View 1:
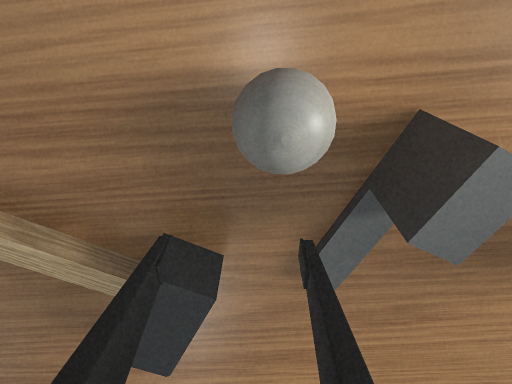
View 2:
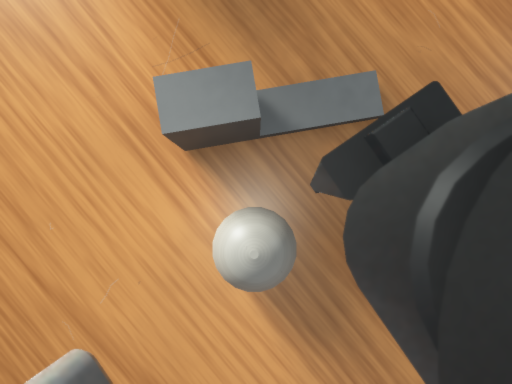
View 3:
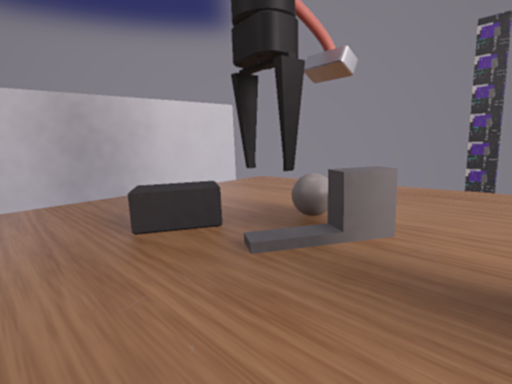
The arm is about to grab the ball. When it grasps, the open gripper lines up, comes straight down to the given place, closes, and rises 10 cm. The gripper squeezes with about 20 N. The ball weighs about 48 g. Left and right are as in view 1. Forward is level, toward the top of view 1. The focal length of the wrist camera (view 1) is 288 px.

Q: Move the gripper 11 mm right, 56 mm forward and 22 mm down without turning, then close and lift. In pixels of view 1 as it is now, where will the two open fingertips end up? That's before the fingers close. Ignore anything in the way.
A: (192, 122) and (324, 125)

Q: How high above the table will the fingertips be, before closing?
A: 40 mm

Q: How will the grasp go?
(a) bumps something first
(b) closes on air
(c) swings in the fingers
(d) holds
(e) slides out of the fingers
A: a
